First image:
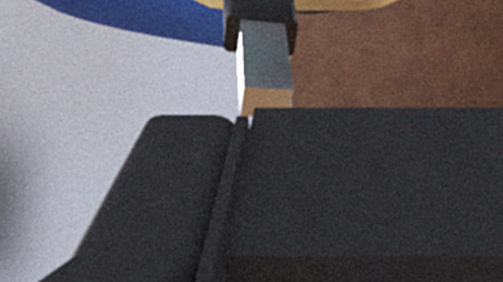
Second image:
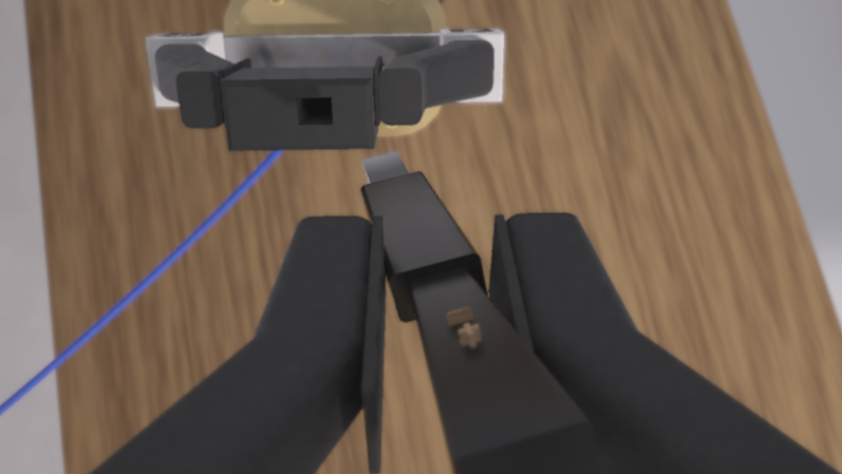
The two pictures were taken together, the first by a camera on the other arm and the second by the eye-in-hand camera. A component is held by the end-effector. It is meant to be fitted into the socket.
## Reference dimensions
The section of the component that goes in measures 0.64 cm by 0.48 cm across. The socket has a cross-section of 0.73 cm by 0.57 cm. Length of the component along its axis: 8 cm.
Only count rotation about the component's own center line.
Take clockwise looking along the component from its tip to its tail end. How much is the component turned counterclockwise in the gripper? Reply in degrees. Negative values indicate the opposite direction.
-11.2
